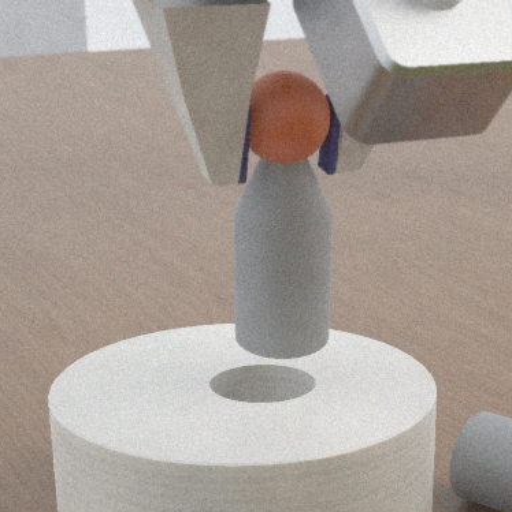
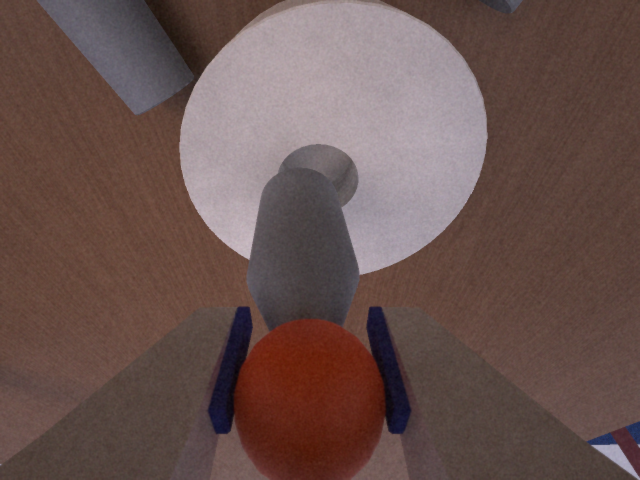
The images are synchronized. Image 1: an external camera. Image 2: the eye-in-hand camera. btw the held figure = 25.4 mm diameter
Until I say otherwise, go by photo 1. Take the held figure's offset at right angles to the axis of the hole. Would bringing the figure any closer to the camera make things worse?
No
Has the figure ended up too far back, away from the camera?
Yes
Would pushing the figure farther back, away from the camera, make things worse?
Yes
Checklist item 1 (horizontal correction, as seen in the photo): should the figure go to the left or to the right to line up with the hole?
Left
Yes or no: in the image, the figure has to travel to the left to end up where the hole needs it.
Yes
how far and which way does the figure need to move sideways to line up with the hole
5 mm left
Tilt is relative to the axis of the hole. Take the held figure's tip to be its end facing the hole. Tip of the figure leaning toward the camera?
No
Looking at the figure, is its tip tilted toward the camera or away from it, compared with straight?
away
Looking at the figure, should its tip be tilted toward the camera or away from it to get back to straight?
toward
